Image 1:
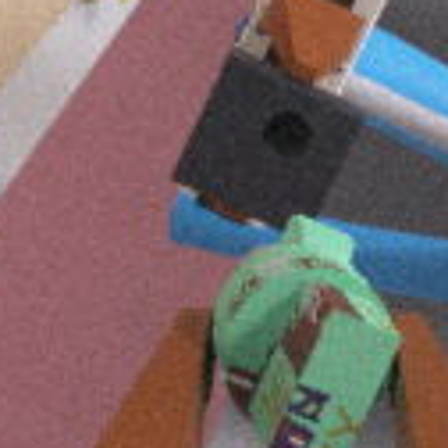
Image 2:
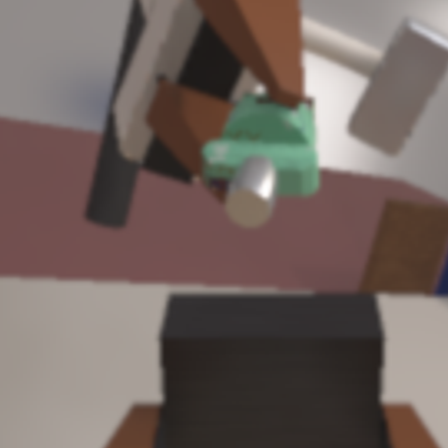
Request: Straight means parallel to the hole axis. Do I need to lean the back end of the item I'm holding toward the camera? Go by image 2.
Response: No.

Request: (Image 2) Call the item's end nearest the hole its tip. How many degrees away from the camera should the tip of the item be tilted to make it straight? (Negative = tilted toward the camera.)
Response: -9°

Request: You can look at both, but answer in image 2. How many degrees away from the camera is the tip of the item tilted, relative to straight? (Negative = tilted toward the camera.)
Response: 9°

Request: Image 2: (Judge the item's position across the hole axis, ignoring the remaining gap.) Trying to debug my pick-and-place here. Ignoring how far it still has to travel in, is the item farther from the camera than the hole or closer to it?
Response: Closer

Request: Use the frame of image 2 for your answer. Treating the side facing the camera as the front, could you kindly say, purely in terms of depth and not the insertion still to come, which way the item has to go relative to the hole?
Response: Toward the back

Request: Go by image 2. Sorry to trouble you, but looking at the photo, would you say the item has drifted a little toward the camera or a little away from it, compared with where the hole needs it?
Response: toward

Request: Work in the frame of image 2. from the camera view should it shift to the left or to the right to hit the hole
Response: to the right

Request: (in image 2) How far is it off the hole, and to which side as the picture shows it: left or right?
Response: 13 mm to the left

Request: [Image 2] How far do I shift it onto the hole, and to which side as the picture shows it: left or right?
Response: 13 mm to the right

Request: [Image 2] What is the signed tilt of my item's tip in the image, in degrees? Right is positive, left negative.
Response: -8°

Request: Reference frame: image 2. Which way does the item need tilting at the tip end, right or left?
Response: Right
